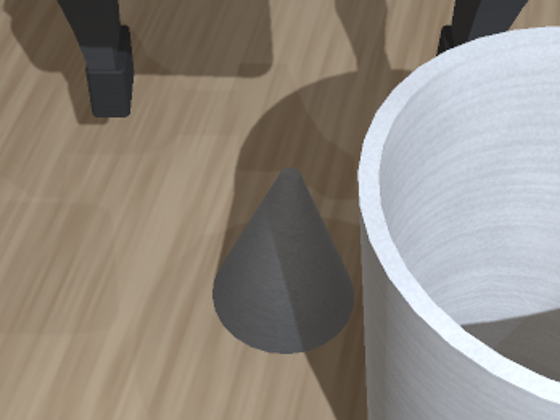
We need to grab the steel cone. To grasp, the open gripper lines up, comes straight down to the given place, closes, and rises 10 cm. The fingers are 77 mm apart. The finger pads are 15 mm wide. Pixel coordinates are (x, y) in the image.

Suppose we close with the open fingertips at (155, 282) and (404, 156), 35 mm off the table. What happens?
It's held firmly, and lifts cleanly.
